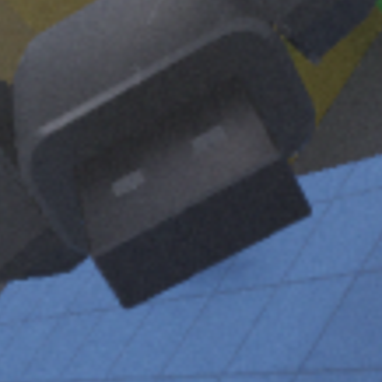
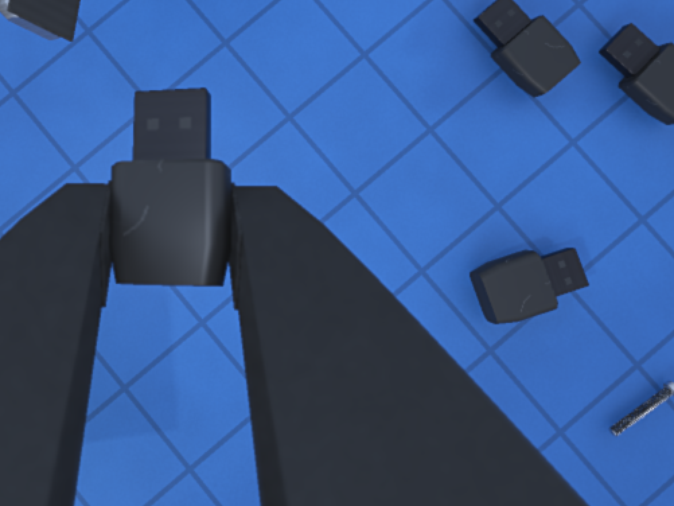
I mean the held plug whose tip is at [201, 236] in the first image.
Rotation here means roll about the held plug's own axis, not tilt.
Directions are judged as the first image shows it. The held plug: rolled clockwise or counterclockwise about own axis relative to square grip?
Clockwise

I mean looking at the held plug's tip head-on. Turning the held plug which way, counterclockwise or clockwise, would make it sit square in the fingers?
Counterclockwise
